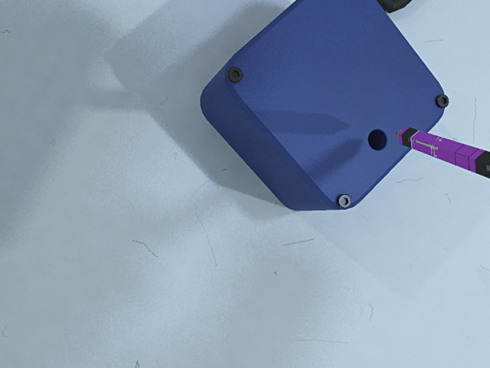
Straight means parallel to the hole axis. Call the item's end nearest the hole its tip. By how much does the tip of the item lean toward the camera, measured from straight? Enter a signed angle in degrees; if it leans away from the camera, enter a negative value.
-10°

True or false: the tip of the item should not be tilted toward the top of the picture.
True

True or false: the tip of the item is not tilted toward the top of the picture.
False

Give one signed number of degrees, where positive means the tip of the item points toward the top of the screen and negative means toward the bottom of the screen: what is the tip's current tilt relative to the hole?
12
